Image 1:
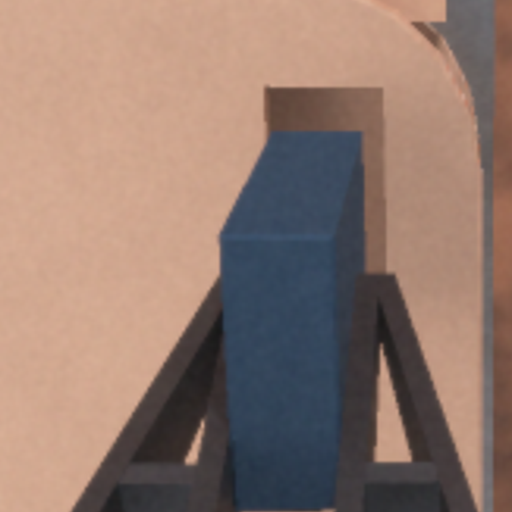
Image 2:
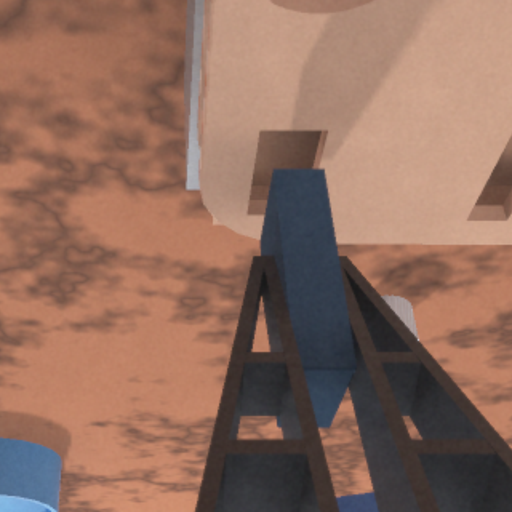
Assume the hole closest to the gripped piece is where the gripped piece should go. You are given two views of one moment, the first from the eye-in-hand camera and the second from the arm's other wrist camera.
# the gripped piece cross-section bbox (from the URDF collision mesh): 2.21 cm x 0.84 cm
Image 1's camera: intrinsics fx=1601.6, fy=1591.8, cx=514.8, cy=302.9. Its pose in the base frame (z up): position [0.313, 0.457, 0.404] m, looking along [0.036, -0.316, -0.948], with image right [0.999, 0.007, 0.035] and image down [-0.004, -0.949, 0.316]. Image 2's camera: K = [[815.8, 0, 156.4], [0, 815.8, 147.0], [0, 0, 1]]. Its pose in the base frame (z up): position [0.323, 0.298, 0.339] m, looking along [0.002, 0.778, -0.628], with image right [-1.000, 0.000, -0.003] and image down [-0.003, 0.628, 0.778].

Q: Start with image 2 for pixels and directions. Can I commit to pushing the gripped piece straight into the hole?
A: Yes. It's lined up and straight, so push it straight in.
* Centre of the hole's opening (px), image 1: (327,213)
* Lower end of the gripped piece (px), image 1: (321,245)
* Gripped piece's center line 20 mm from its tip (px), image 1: (301,313)
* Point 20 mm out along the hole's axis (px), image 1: (309,273)
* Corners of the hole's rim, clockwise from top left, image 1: (263,86), (383,86), (388,332), (273,333)
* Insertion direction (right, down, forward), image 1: [-0.04, -0.32, 0.95]
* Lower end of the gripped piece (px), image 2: (289,206)
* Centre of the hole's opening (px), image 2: (284,175)
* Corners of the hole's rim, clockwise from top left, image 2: (259,130), (328,130), (306,215), (246,215)
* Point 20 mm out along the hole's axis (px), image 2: (296,272)
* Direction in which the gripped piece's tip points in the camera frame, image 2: [0.00, -0.78, 0.63]
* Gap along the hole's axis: 7.5 mm
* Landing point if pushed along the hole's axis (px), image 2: (285,171)
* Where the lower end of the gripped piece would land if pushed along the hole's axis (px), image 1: (327,224)
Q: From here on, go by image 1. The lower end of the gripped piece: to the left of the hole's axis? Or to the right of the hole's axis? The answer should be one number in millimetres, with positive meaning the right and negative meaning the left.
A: 0.3
